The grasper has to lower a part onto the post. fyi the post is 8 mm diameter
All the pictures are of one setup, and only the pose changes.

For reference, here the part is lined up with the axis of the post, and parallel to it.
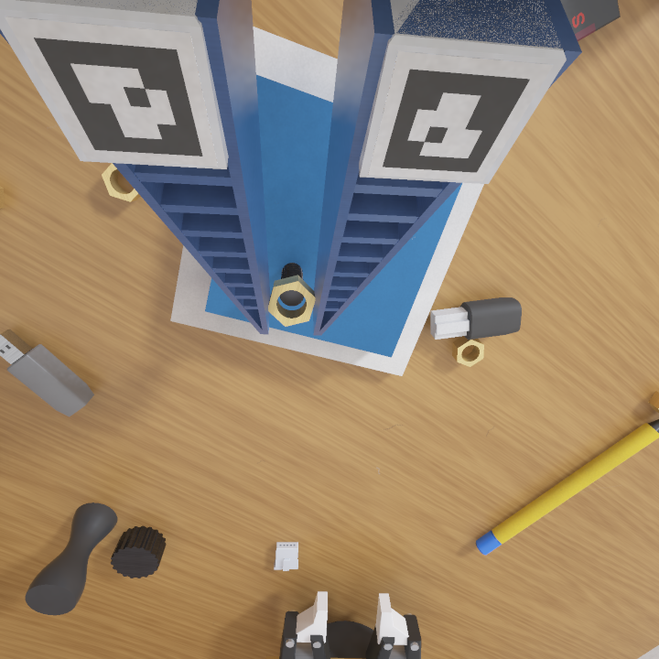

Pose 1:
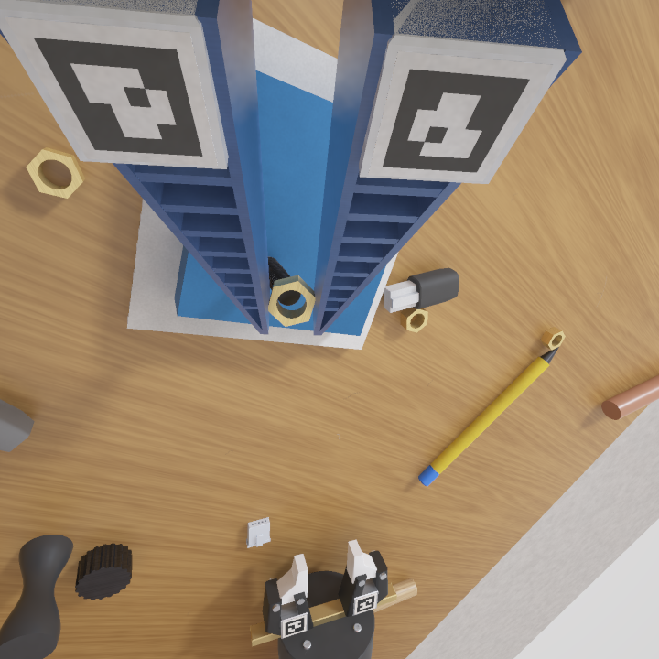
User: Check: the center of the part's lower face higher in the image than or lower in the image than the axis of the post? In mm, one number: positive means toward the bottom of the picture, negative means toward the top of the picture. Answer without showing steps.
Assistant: -0.2
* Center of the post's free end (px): (289, 294)

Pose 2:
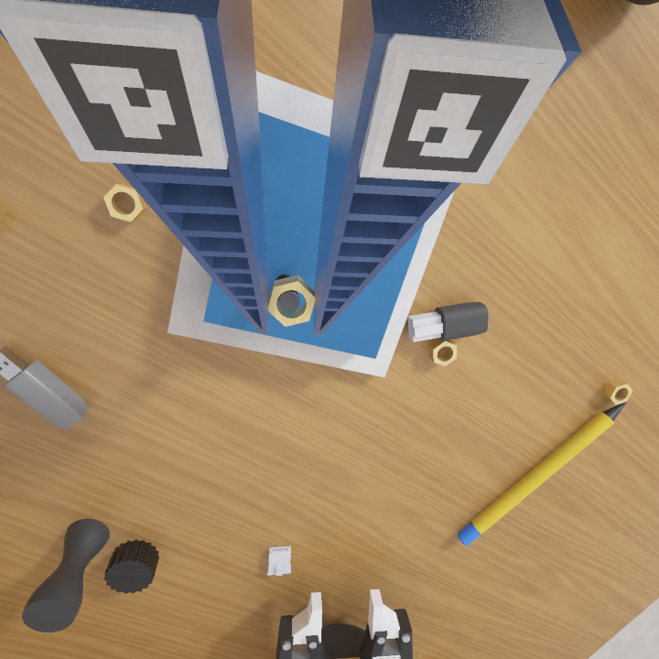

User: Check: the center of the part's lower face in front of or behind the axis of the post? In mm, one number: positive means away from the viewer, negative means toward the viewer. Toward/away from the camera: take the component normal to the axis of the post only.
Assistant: -6.0
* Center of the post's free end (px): (288, 302)

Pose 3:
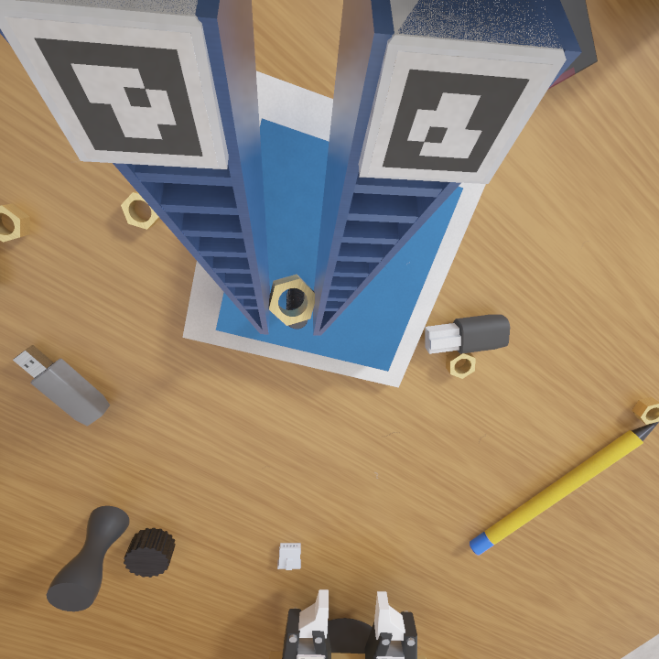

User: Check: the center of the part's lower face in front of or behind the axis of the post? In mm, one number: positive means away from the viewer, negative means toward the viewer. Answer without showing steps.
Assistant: -11.6
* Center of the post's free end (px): (296, 319)

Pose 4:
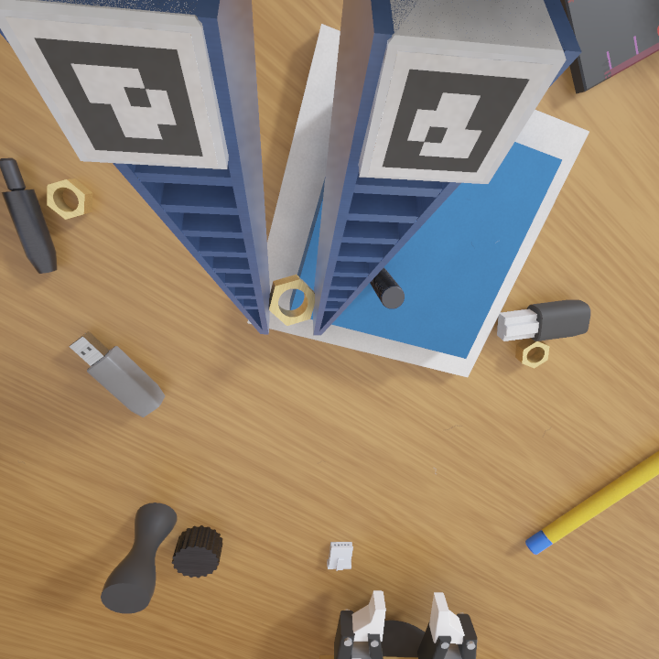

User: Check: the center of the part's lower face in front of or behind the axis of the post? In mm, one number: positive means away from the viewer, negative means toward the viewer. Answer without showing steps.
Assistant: -12.1
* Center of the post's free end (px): (393, 298)

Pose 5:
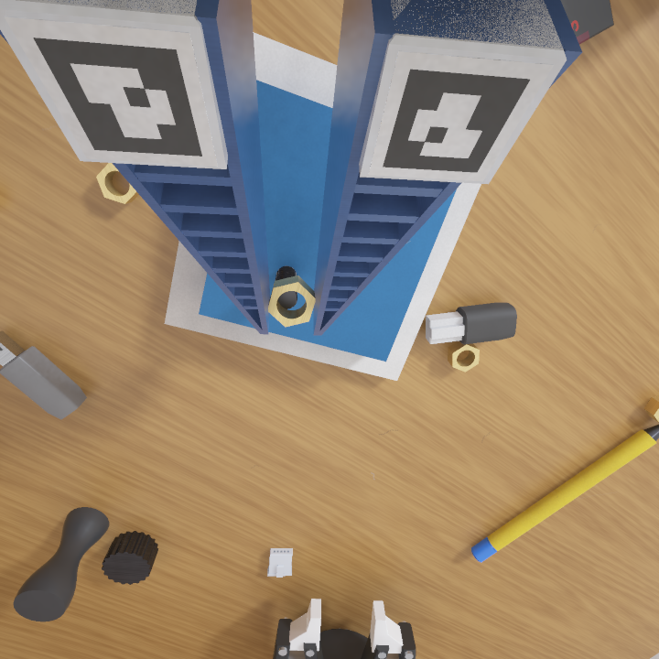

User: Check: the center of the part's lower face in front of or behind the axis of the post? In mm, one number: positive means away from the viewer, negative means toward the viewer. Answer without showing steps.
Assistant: -0.9
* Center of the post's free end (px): (285, 298)
